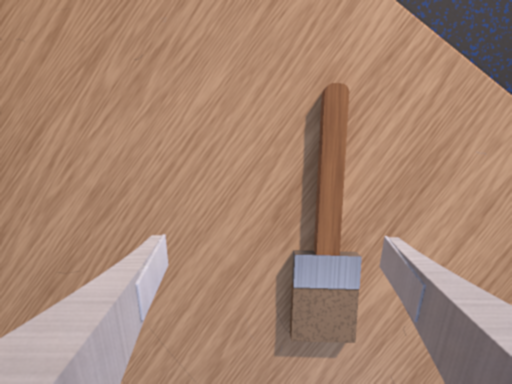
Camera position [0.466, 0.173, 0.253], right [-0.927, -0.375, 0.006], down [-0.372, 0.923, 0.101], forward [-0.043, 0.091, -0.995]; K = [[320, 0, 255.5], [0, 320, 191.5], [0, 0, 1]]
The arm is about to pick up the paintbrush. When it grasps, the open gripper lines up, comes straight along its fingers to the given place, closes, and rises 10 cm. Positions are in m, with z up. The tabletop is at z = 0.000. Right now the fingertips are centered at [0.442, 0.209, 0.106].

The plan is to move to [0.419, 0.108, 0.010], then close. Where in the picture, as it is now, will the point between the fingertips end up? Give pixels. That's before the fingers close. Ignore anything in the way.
[345, 102]

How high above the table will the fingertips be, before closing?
0.010 m

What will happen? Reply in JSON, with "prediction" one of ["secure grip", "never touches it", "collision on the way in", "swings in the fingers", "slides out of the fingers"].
{"prediction": "secure grip"}
